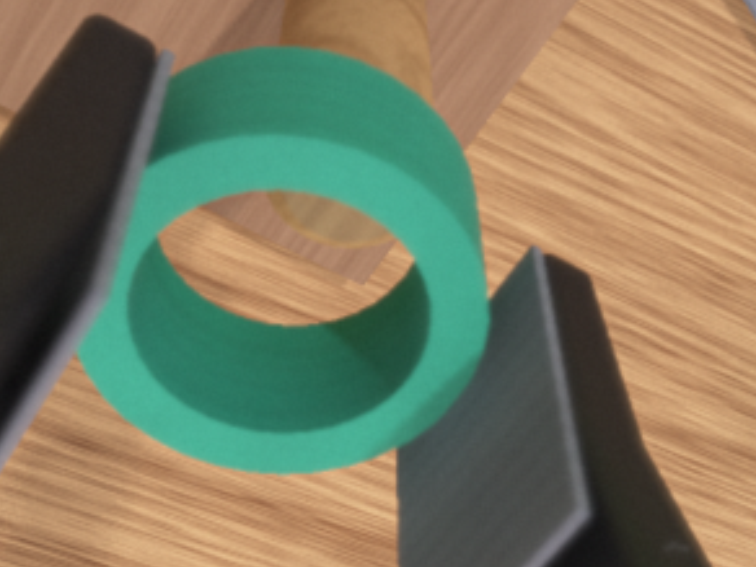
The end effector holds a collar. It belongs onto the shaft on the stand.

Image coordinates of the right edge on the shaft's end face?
(417, 190)

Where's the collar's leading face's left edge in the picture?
(98, 203)

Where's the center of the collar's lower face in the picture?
(290, 216)

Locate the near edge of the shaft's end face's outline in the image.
(355, 126)

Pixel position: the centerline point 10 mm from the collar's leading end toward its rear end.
(284, 279)

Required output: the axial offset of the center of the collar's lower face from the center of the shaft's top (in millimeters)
7.6

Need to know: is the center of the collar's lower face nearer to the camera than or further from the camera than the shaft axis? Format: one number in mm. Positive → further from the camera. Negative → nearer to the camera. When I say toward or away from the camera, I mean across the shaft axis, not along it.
-0.9

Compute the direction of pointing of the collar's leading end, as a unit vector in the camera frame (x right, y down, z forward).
[-0.08, -0.56, 0.83]

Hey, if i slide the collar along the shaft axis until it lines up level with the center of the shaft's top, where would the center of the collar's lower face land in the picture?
(294, 174)

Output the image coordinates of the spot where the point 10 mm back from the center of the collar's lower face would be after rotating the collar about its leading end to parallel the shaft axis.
(284, 279)

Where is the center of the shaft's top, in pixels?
(350, 185)

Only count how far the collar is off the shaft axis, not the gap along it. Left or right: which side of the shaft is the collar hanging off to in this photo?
left

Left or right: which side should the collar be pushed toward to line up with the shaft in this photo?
right

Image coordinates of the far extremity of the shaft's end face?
(346, 242)
